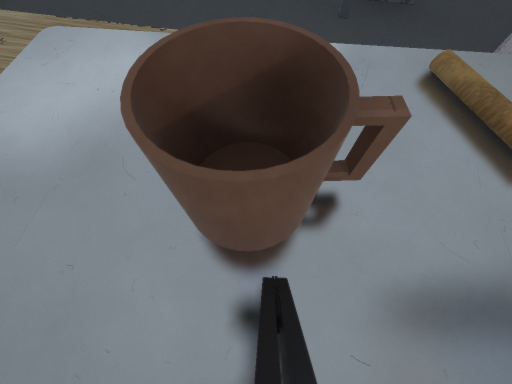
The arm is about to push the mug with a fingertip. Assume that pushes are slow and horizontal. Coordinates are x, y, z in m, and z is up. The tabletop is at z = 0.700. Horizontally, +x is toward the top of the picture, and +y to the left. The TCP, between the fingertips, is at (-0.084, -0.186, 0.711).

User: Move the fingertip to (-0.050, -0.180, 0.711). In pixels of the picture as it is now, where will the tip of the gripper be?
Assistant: (263, 224)

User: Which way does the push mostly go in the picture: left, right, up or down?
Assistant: up

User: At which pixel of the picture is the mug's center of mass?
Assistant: (256, 159)

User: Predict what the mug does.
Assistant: It slides along with almost no turn.

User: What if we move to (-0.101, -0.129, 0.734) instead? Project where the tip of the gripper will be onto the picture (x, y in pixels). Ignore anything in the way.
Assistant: (142, 324)

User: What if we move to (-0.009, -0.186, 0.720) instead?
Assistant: (271, 160)

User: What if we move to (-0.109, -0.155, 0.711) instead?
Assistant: (212, 339)

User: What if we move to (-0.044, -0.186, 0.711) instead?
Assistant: (271, 214)
